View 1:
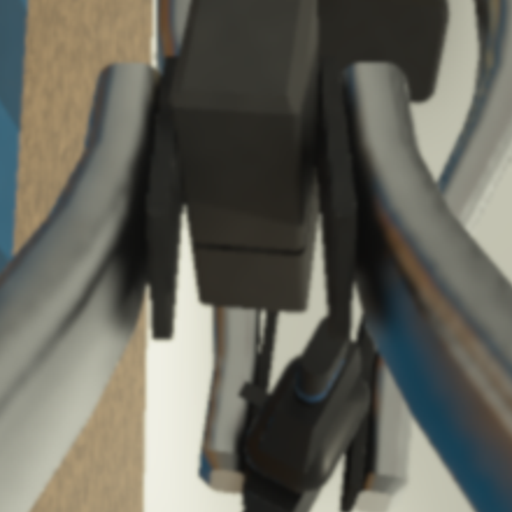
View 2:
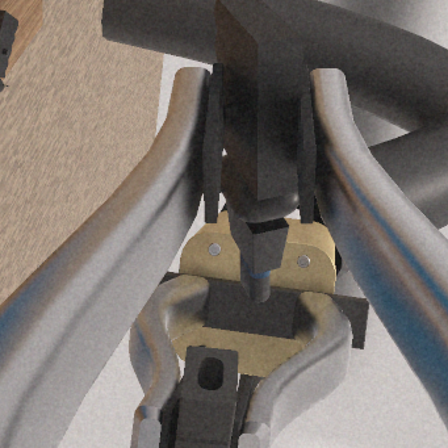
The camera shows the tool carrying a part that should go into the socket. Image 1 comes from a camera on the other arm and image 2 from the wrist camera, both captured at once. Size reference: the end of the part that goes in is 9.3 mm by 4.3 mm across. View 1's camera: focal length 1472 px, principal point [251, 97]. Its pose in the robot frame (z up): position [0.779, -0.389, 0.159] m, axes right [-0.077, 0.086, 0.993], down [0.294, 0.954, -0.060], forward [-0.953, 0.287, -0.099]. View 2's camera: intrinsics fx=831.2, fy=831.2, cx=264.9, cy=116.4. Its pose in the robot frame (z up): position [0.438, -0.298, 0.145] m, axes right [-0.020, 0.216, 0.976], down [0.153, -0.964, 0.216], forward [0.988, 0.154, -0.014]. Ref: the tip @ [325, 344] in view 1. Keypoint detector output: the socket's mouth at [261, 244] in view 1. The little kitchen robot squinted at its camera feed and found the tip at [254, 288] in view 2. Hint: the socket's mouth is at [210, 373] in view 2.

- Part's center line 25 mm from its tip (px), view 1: [308, 419]
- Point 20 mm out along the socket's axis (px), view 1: [269, 339]
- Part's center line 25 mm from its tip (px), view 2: [255, 186]
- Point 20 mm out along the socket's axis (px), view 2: [220, 299]
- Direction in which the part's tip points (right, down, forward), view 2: [-0.01, 0.87, 0.49]
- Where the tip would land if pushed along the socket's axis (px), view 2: [239, 387]
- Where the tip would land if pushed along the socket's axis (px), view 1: [322, 222]
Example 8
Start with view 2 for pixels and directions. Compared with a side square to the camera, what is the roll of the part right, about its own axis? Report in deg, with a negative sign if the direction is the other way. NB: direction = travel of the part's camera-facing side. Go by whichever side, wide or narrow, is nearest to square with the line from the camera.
+21
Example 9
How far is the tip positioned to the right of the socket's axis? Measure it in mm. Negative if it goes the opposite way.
+6.6
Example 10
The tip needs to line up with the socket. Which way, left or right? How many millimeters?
6.6 mm left
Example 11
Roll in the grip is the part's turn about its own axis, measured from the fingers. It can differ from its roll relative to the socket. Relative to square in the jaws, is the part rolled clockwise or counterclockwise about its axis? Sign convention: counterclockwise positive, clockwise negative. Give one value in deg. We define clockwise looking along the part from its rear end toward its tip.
+21
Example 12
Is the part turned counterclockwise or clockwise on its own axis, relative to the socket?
Counterclockwise
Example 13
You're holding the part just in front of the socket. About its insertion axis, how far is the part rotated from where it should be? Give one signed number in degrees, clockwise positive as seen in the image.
-21°
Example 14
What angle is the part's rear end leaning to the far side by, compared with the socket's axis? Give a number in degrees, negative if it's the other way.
-6
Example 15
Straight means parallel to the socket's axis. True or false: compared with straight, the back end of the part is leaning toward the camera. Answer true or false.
true
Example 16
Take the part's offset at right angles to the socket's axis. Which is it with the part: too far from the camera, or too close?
Too close to the camera, 3.2 mm.
